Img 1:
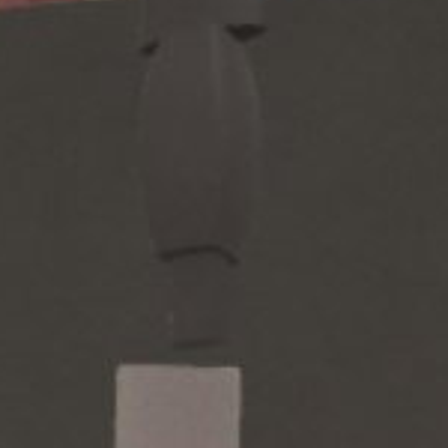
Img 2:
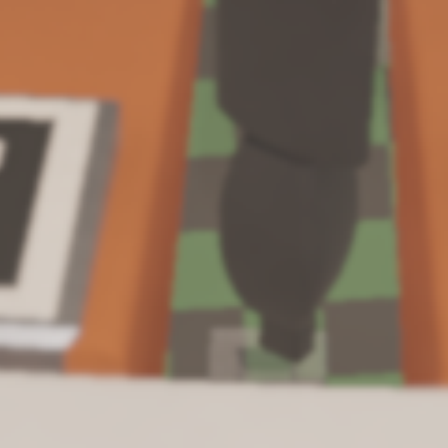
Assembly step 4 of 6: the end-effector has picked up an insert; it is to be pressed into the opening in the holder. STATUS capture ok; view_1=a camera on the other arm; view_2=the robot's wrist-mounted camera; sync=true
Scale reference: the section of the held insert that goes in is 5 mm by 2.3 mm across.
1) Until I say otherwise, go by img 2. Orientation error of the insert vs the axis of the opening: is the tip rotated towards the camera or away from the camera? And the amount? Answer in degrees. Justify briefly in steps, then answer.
Tip at (284, 347)
30 mm back along its center line: (291, 120)
If it were straight, that would be at (291, 98)
The difference has a component of 21.3 px towards the camera
At about 9.54 px/mm, that's 21.3 / 9.54 = 2.2 mm
Its tail end leans asin(2.2 / 30) = 4° that way, so its tip points away from the camera
Answer: 4° away
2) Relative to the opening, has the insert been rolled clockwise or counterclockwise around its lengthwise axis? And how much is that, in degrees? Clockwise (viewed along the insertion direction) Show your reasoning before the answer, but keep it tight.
Across its tip, its midline runs from (259, 336) to (309, 359)
Matched to the opening, that would run from (255, 346) to (313, 348)
So it's rolled about 27° clockwise
Answer: 27° clockwise
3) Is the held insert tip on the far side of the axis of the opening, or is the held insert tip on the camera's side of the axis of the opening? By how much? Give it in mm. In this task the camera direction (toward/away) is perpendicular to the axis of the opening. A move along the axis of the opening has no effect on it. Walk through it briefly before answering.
Img 2: tip at (284, 347), opening at (267, 360)
Img 1: tip at (196, 343), opening at (178, 379)
Let g be the gap along the axis, d the offset away from img 2's camera, and s the offset to the right in img 2
s ≈ 1.4 mm
In img 2 it looks 1.1 mm out along the axis: 0.61 g + 0.79 d - 0.01 s = 1.1
In img 1 it looks 3.1 mm out along the axis: 0.94 g - 0.33 d = 3.1
Solving: g = 3.0 mm, d = -0.9 mm
Answer: 0.9 mm to the camera's side
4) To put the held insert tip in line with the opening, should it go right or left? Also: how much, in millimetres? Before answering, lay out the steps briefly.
Tip at (284, 347), opening at (267, 360)
Gap along the axis ≈ 3.0 mm
Pushed straight in, it lands at (283, 368)
Its miss has a component of 16.7 px right
Scale that way ≈ 11.64 px/mm
Offset = 16.7 / 11.64 = 1.4 mm
Answer: 1.4 mm left
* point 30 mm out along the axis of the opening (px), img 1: (184, 73)
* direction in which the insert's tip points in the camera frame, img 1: [-0.03, 0.99, -0.14]
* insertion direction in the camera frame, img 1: [-0.03, 0.98, -0.22]
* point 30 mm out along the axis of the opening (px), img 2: (272, 117)
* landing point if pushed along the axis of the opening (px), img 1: (195, 376)
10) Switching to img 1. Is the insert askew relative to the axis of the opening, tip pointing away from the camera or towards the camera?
away
